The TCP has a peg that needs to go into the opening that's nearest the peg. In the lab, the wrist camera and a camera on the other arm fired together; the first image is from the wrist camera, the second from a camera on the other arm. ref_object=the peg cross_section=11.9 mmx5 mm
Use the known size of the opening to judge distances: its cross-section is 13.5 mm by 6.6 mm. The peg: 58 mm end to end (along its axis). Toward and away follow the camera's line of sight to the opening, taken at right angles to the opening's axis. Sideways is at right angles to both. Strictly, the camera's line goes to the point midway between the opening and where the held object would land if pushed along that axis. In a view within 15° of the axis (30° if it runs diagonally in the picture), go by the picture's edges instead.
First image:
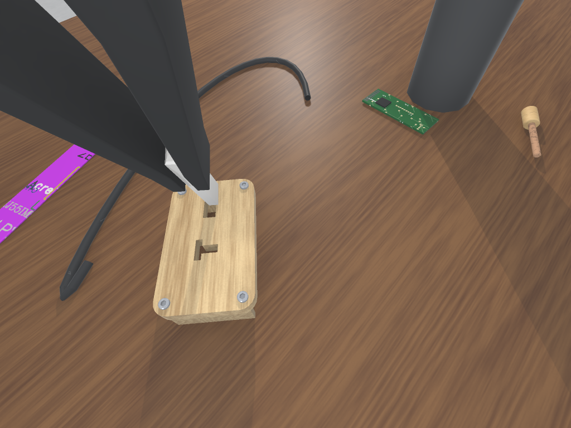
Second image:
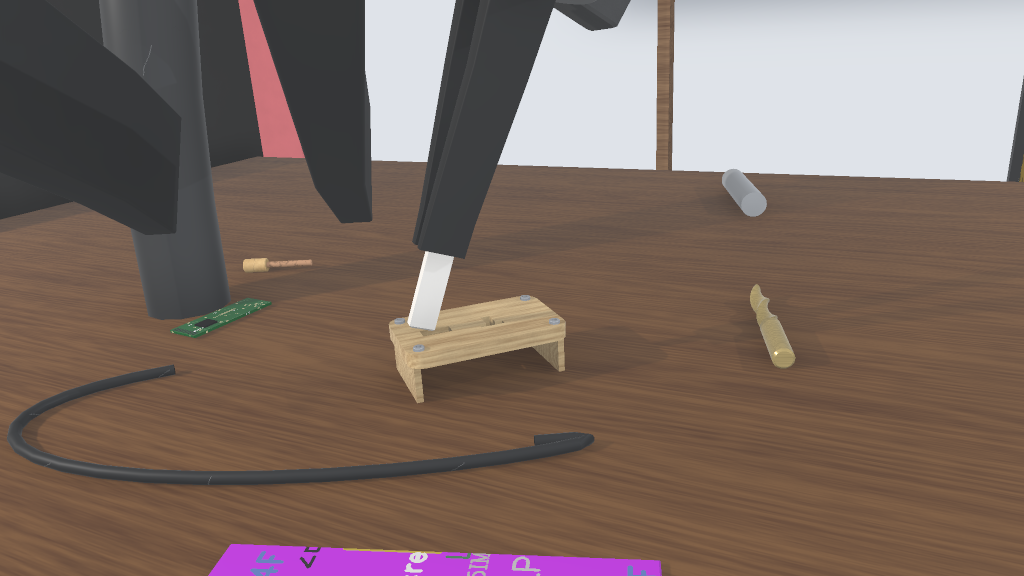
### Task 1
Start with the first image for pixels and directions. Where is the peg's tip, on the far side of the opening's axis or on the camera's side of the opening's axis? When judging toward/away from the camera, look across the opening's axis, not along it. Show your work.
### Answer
The first image: tip at (214,194), opening at (210,206)
The second image: tip at (420,328), opening at (436,331)
Let g be the gap along the axis, d the offset away from the first image's camera, and s the offset to the right in the first image
s ≈ 4.7 mm
In the first image it looks 5.0 mm out along the axis: 0.62 g + 0.78 d - 0.02 s = 5.0
In the second image it looks 2.0 mm out along the axis: 0.93 g - 0.23 d + 0.3 s = 2.0
Solving: g = 1.9 mm, d = 5.0 mm
Final answer: far side

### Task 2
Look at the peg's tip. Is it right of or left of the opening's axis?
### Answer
right

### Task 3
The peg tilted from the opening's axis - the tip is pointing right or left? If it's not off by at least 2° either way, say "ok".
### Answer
right

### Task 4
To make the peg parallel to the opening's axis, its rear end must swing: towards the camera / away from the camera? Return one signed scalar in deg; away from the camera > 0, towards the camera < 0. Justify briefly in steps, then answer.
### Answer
Tip at (214,194)
10 mm back along its center line: (209,189)
If it were straight, that would be at (209,183)
The difference has a component of 4.6 px towards the camera
At about 1.47 px/mm, that's 4.6 / 1.47 = 3.1 mm
Its rear end leans asin(3.1 / 10) = 18° that way, so its tip points away from the camera
Final answer: 18
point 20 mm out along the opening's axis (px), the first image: (198,183)
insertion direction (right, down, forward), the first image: [0.05, 0.54, 0.84]
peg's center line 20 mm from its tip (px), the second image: (431,286)
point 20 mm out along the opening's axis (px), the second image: (432,289)
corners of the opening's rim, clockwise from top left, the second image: (419,331), (448,325), (452,330), (423,336)
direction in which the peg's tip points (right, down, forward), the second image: [-0.26, 0.94, 0.19]
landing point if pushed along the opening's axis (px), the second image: (421,331)
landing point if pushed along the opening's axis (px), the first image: (215,197)

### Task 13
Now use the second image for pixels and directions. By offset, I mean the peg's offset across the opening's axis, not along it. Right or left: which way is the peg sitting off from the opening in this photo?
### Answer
left

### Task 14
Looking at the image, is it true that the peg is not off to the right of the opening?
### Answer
Yes

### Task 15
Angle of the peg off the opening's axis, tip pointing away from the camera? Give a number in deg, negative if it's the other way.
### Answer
-5

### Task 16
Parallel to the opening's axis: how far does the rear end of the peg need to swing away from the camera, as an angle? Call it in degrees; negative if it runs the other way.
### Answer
-5

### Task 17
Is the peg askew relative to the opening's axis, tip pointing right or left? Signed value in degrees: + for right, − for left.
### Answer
-19

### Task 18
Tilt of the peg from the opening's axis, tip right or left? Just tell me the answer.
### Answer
left
